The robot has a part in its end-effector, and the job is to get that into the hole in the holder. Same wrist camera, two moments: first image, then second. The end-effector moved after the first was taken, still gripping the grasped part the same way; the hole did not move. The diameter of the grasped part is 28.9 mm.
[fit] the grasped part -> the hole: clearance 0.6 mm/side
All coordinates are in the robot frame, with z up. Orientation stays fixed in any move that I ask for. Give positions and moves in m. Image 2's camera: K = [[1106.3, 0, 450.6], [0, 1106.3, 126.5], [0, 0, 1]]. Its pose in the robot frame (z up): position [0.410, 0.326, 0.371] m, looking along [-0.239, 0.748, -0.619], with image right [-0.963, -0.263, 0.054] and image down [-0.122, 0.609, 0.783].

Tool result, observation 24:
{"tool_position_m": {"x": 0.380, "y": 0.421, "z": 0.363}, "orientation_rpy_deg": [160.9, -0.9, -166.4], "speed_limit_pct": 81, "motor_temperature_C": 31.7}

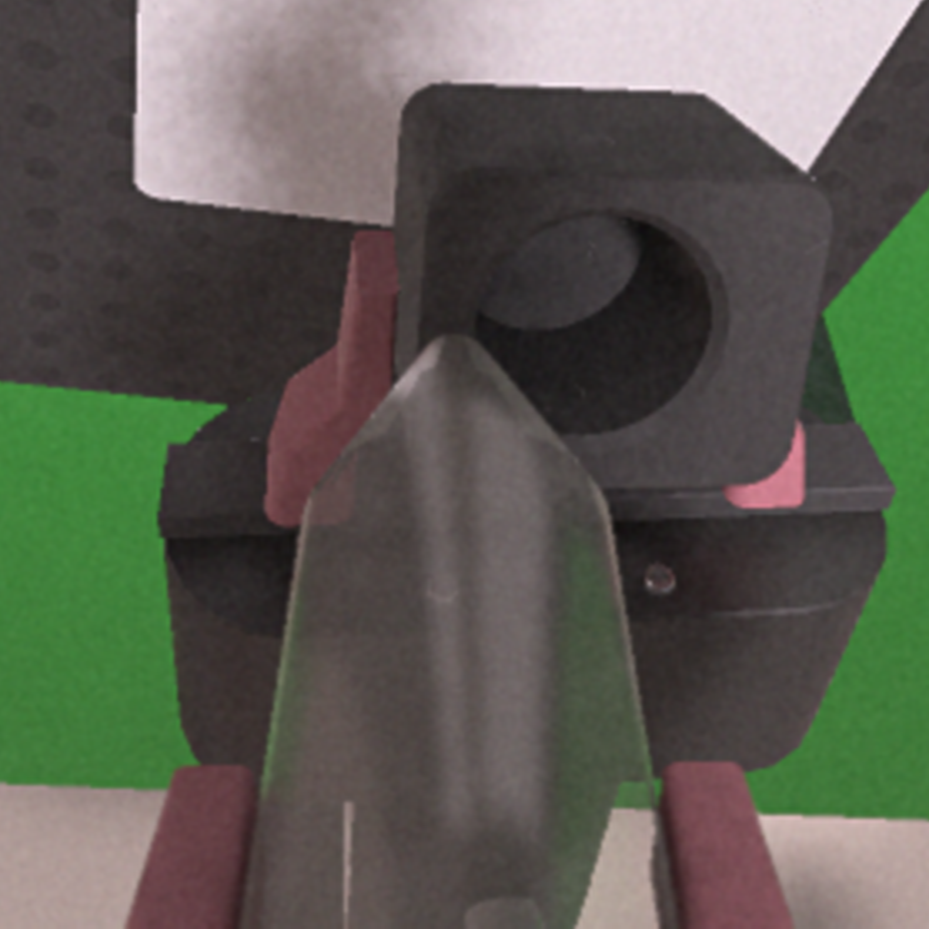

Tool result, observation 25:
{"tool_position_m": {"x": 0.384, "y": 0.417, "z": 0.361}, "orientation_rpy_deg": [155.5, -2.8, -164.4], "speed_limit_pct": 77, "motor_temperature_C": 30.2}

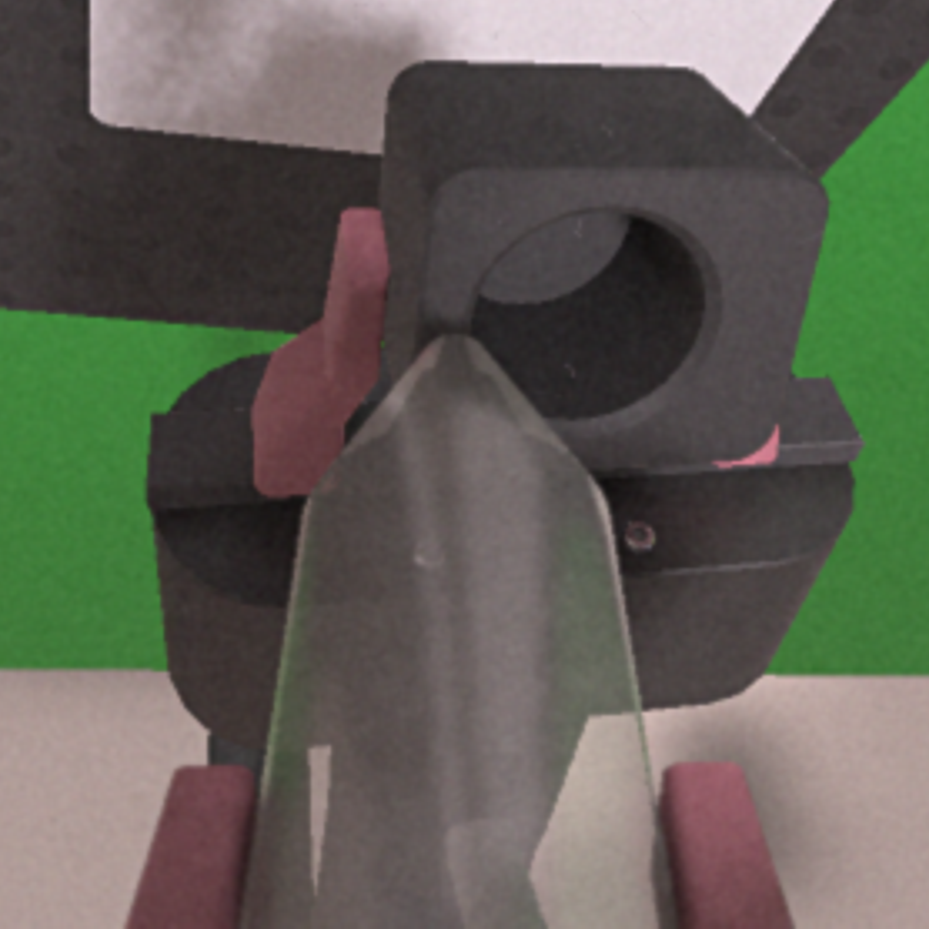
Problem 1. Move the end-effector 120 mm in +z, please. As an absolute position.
{"x": 0.384, "y": 0.417, "z": 0.481}
